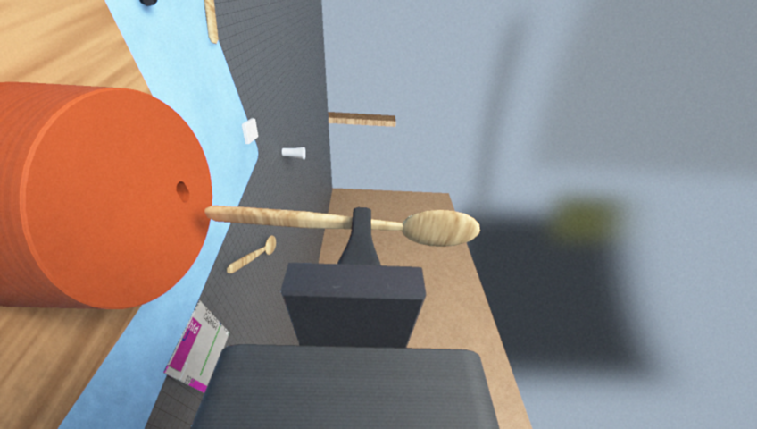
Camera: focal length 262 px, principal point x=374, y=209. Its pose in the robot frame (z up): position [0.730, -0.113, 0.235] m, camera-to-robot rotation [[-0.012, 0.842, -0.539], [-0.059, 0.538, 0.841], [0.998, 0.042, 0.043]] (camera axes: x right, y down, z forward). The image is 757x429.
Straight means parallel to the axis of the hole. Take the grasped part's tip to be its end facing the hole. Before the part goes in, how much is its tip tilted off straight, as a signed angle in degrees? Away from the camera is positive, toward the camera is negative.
+1.8°

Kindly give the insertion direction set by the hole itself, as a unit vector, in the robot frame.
[0.00, 0.00, -1.00]

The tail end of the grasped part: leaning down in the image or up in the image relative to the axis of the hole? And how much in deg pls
Down, 1.7°

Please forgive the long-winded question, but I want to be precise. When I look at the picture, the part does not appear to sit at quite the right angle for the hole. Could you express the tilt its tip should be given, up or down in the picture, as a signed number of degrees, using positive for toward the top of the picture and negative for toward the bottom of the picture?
-1.7°

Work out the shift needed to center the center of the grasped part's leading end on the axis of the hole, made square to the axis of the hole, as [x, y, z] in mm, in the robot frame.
[-7.8, -7.1, 0.0]

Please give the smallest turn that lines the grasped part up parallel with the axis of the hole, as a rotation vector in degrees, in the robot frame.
[-1, -2, 0]

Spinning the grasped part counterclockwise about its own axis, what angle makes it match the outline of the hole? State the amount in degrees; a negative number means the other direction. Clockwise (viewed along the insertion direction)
0.3

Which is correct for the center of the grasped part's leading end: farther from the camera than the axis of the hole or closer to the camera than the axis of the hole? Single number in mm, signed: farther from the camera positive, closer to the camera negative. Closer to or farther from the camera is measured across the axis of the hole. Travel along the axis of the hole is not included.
2

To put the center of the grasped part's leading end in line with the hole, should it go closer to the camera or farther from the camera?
Closer

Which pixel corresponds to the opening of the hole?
x=183, y=192

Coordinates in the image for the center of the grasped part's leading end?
x=207, y=212

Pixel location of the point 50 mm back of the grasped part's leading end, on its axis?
x=302, y=219

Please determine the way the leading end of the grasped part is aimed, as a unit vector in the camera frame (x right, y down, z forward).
[-1.00, -0.07, -0.01]

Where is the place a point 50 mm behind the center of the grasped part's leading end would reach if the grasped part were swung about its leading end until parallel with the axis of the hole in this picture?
x=302, y=216

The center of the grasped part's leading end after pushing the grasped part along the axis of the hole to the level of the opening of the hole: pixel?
x=184, y=212

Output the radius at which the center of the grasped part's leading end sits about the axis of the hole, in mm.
11 mm
